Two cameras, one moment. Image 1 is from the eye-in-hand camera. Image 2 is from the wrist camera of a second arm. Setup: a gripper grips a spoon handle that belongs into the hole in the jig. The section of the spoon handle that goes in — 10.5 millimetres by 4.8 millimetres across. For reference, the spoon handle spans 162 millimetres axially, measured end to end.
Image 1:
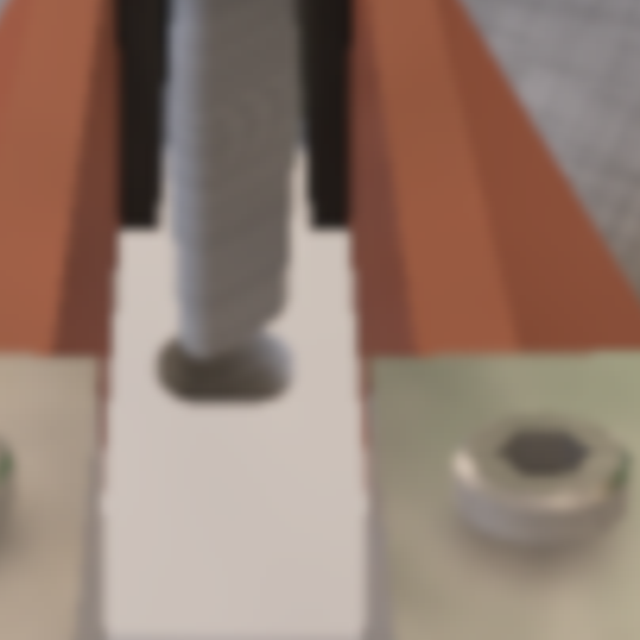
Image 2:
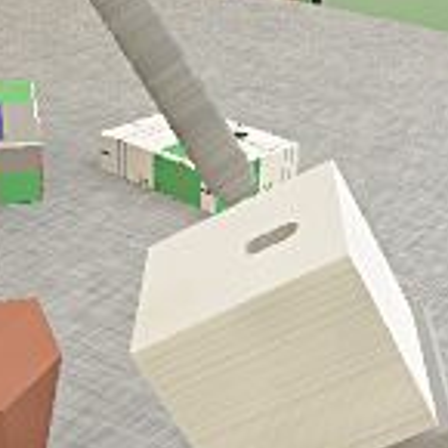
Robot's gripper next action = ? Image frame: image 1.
Twist the spoon handle 31° clockwise, as seen from its back end. Then push it straight in.
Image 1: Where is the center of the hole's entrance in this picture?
x=225, y=366
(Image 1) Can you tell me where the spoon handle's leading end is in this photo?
x=232, y=329
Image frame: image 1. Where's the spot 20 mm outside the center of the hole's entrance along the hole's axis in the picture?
x=224, y=293
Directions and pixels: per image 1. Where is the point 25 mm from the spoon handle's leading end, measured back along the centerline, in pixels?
x=233, y=235
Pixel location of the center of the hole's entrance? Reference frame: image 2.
x=269, y=238
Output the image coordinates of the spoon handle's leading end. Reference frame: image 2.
x=242, y=197
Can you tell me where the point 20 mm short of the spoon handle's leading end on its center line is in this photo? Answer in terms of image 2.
x=192, y=114
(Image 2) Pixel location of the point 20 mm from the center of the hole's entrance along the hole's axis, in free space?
x=222, y=158
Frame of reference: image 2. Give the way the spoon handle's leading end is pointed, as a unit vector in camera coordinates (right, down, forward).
[0.52, 0.72, 0.46]
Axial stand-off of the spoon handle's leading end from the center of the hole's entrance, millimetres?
10.7 mm
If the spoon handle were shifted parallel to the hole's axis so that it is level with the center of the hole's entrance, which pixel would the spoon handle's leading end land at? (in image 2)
x=267, y=240
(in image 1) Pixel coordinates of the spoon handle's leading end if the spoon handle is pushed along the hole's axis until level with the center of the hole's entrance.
x=232, y=367
